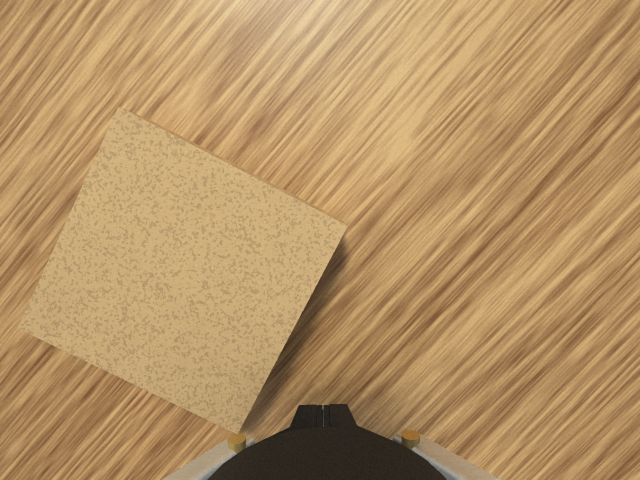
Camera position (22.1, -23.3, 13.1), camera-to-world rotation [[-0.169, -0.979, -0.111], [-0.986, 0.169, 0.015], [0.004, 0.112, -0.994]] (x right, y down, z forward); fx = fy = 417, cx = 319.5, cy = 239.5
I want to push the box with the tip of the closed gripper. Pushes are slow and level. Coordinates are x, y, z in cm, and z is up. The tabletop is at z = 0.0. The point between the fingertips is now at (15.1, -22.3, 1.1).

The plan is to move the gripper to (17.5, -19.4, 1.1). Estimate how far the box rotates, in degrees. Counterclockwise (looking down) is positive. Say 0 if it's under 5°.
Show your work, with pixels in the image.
The push goes from (323, 422) to (217, 365).
In the image, it goes mostly left.
The center of mass is at (193, 270).
The push's line passes below the center of mass.
Pushing left, below the center of mass, turns it clockwise.
Answer: -23
